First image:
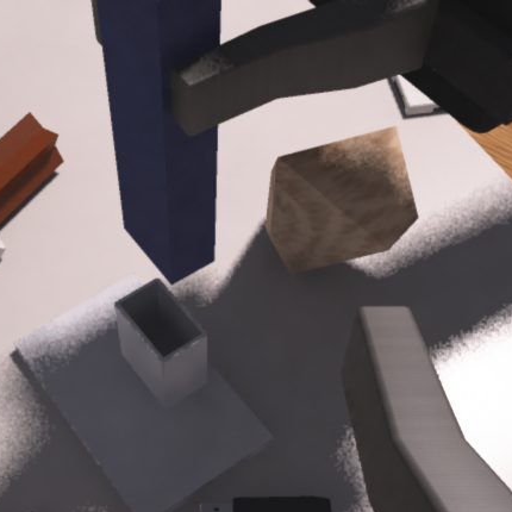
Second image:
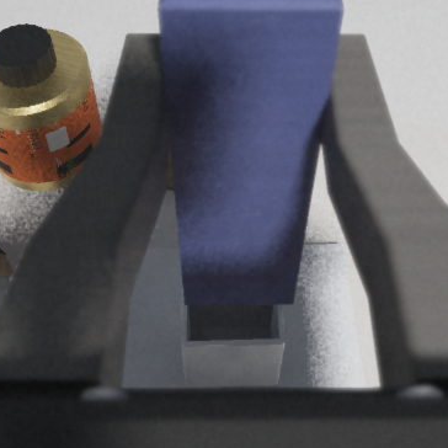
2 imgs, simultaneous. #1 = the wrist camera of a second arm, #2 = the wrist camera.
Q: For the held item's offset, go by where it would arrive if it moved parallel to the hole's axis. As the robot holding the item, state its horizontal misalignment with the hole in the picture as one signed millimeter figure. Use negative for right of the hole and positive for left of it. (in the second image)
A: -1.5 mm
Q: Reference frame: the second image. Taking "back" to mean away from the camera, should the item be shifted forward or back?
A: back
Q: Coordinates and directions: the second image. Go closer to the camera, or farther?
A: Farther.
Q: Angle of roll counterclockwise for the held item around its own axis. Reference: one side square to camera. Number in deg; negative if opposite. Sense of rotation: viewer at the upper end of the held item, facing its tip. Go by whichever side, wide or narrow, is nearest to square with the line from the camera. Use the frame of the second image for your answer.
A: 3
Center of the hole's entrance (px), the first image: (160, 318)
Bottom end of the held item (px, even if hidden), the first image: (168, 246)
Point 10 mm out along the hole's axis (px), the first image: (158, 303)
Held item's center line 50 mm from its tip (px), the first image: (163, 137)
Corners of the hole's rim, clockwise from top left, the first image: (118, 303), (156, 281), (202, 333), (163, 357)
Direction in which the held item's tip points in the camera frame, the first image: [0.05, 0.52, 0.85]
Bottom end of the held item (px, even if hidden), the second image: (238, 277)
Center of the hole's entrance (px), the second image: (232, 313)
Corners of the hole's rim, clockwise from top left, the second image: (187, 288), (275, 286), (279, 338), (186, 341)
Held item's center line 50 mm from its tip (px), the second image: (242, 173)
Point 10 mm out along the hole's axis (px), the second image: (232, 299)
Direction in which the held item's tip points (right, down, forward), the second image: [-0.01, 0.69, 0.72]
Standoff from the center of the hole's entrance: 36.9 mm
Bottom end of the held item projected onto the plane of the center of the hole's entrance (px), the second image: (236, 331)
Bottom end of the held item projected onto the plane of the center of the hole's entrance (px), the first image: (171, 308)
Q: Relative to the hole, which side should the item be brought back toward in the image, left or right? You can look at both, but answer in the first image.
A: Left
